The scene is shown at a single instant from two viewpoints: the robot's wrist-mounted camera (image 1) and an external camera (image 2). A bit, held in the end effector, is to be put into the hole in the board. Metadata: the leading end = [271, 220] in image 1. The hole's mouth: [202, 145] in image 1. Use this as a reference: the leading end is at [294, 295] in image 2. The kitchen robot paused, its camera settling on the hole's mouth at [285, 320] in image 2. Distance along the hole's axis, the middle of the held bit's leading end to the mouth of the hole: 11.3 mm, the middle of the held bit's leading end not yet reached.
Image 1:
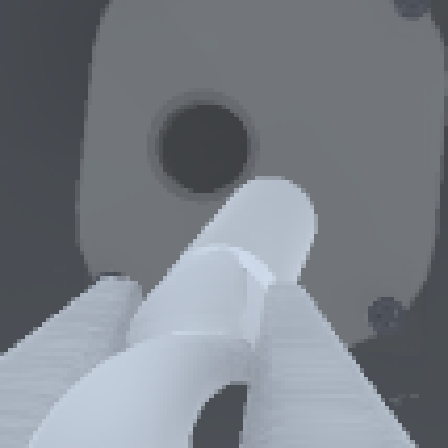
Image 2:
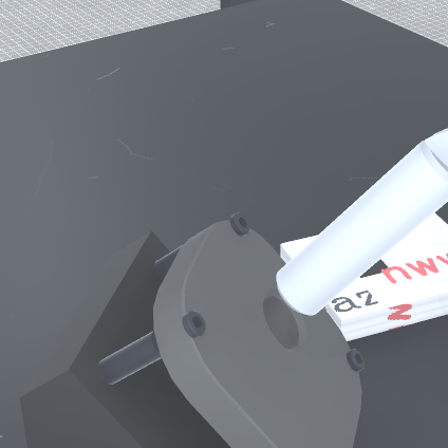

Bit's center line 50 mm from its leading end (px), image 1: [198, 344]
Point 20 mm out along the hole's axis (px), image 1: [187, 136]
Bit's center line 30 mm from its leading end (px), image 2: [407, 195]
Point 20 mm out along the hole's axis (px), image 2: [365, 278]
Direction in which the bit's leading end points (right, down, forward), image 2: [-0.63, 0.62, 0.47]
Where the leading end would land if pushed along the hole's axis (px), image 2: [248, 319]
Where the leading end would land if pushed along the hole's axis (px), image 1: [273, 219]

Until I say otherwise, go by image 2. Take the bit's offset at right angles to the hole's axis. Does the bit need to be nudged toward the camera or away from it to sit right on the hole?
Away from it

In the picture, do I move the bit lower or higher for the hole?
Move it lower in the picture.

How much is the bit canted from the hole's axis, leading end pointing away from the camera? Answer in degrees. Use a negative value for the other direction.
1

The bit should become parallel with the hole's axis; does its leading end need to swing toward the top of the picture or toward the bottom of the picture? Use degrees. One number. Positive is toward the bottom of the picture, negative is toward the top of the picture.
-11

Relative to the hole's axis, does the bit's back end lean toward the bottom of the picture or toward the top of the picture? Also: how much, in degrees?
Up, 11 deg

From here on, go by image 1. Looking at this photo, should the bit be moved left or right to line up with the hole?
It should be moved left.
